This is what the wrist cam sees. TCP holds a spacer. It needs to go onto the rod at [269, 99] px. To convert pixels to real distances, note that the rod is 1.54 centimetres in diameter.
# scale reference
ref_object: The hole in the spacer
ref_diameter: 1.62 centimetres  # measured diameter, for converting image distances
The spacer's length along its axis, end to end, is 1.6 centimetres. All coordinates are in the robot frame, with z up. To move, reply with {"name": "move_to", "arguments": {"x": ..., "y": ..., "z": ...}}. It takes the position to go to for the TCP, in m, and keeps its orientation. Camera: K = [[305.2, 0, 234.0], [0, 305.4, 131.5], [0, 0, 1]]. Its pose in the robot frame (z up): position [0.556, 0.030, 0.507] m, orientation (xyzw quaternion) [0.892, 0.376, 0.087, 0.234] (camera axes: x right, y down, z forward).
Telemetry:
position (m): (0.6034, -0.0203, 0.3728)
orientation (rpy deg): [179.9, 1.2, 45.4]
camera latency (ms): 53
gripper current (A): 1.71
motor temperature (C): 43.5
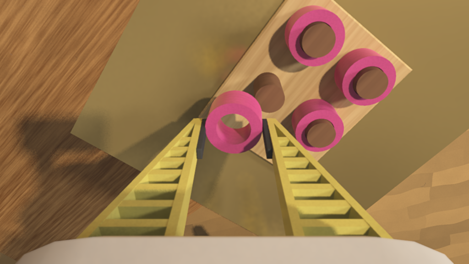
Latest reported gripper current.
1.71 A
